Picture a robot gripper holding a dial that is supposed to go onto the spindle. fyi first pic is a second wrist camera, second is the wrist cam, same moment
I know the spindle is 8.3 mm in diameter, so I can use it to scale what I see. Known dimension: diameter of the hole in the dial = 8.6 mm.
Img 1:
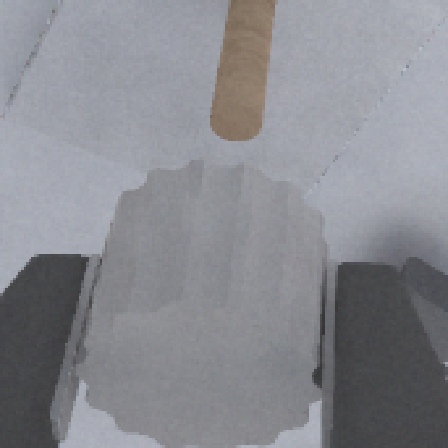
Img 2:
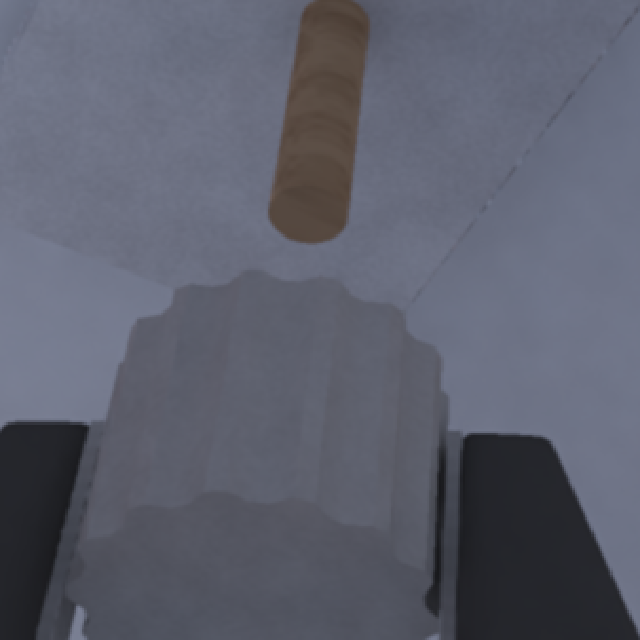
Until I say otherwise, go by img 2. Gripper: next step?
It's lined up and straight, so slide it straight on.
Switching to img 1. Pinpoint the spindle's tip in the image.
(235, 122)
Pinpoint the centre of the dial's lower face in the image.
(219, 237)
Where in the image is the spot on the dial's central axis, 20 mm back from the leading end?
(201, 361)
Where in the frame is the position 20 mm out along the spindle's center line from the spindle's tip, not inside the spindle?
(221, 221)
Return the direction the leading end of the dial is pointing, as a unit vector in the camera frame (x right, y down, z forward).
[0.05, -0.58, 0.81]
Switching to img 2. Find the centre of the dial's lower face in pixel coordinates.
(284, 386)
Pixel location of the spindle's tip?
(308, 214)
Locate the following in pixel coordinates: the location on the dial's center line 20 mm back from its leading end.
(257, 576)
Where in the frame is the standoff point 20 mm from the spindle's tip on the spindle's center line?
(287, 363)
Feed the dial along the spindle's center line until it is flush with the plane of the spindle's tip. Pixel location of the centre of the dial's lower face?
(308, 214)
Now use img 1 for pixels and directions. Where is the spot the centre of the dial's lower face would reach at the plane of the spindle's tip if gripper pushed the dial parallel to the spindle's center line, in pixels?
(235, 123)
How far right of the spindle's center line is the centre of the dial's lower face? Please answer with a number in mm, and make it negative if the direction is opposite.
0.0
